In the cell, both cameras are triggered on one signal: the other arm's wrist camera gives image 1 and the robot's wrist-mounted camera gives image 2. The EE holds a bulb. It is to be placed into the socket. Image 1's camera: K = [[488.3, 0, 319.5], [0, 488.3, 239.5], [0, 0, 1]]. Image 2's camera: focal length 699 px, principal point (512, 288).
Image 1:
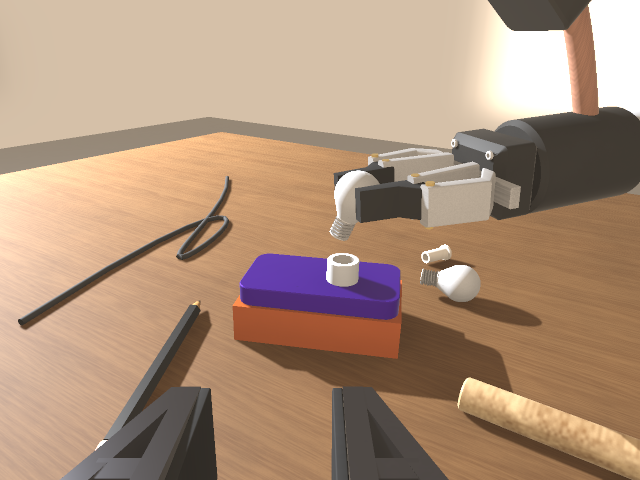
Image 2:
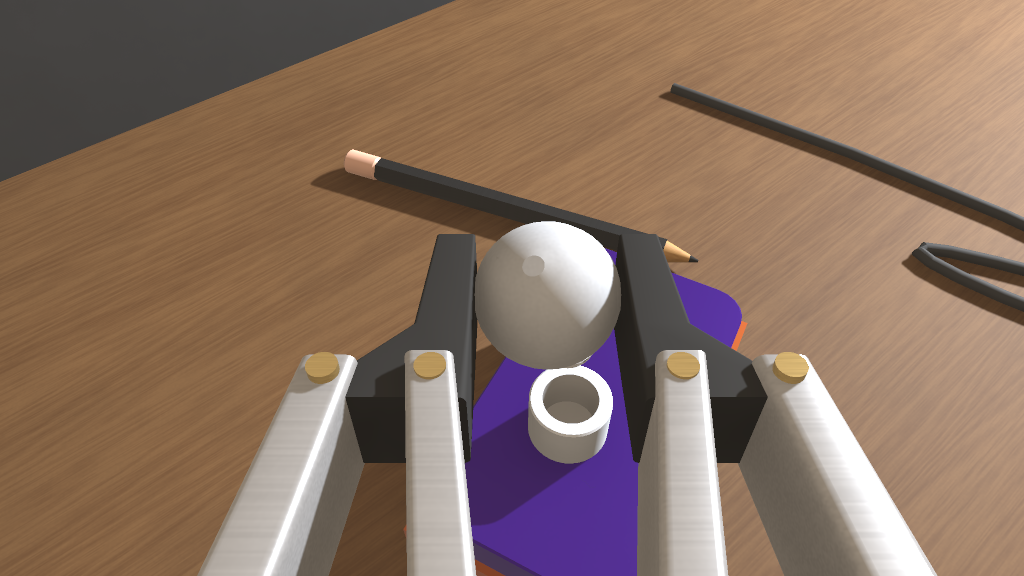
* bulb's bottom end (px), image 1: (338, 235)
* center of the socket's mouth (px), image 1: (343, 259)
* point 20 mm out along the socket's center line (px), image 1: (344, 227)
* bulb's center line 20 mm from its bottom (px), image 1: (352, 205)
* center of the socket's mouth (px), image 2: (570, 398)
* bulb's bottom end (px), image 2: (569, 342)
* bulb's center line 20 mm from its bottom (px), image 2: (553, 309)
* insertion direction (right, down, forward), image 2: [0.00, 0.64, 0.77]
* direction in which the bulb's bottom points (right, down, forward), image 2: [0.22, 0.37, 0.90]
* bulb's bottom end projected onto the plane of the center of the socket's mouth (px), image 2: (564, 383)
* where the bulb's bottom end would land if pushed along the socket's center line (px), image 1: (337, 260)
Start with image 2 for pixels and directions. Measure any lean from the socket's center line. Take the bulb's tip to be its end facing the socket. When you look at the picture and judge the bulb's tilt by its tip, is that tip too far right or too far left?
The tip is too far right.
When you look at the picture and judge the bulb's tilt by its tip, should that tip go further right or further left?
The tip should go further left.
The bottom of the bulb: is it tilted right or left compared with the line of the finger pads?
right
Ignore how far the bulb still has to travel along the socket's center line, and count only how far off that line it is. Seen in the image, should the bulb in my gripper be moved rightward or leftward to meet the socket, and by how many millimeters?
Rightward, 1.8 mm
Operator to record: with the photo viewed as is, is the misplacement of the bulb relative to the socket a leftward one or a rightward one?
Leftward
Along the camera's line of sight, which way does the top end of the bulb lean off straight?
Toward the camera
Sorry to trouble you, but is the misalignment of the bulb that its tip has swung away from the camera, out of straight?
Yes
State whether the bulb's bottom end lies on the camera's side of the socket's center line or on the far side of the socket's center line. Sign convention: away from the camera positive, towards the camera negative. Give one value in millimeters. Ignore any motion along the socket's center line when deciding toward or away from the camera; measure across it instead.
3.7
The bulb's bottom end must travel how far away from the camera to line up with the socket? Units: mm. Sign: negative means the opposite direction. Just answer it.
-3.7
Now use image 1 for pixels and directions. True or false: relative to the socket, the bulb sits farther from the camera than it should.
False
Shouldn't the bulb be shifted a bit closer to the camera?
No
